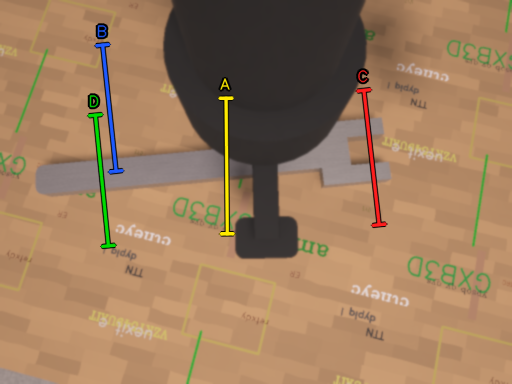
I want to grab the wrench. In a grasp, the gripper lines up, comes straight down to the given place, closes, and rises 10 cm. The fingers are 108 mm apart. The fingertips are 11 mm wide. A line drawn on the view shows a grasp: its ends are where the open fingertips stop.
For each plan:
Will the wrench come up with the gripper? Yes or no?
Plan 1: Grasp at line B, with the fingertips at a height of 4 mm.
No
